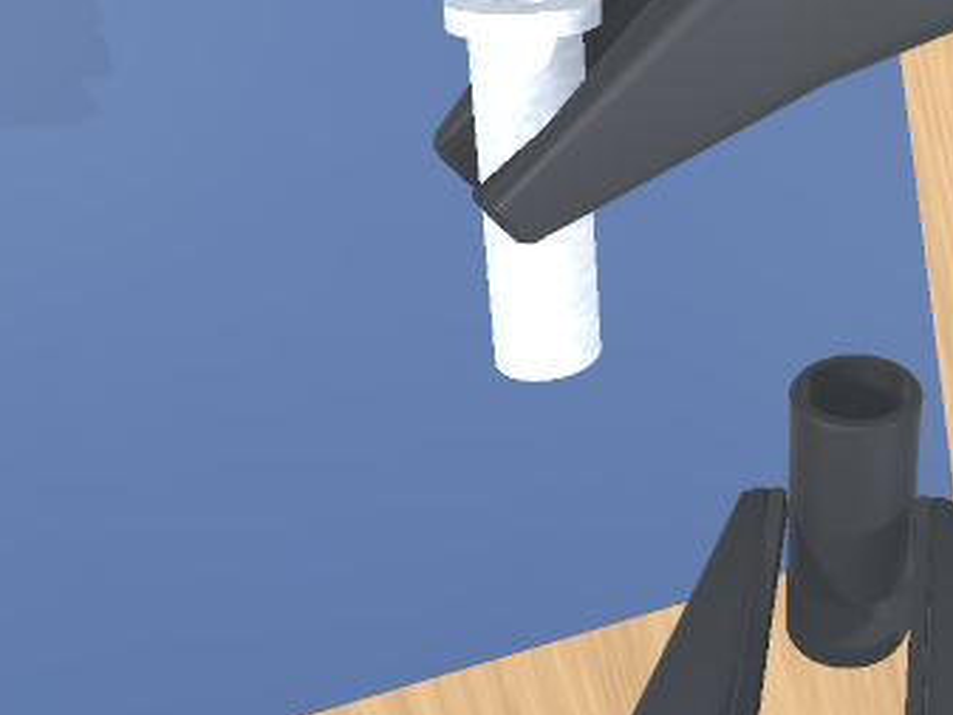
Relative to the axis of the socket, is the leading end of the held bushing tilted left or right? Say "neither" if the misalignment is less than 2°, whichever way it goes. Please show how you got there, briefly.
Leading end at (548, 353)
30 mm back along its center line: (524, 18)
If it were straight, that would be at (528, 21)
The difference has a component of 5.7 px left
At about 13.25 px/mm, that's 5.7 / 13.25 = 0.4 mm
Its tail end leans asin(0.4 / 30) = 1° that way, so its leading end points right
Final answer: neither
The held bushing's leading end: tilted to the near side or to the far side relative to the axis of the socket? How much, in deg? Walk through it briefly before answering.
Leading end at (548, 353)
30 mm back along its center line: (524, 18)
If it were straight, that would be at (528, 21)
The difference has a component of 3.4 px to the far side
At about 3.81 px/mm, that's 3.4 / 3.81 = 0.9 mm
Its tail end leans asin(0.9 / 30) = 2° that way, so its leading end points to the near side
Final answer: 2° to the near side
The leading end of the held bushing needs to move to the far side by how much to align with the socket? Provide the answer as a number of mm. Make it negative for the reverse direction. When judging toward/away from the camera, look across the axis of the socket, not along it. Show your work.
Leading end at (548, 353), socket at (856, 388)
Gap along the axis ≈ 12.6 mm
Pushed straight in, it lands at (556, 475)
Its miss has a component of 66.6 px to the near side
Scale that way ≈ 6.23 px/mm
Offset = 66.6 / 6.23 = 10.7 mm
Final answer: +10.7
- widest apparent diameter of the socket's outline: 104 px
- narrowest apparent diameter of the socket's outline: 60 px
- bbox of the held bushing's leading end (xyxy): [495, 329, 600, 380]
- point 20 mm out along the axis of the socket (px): (862, 214)
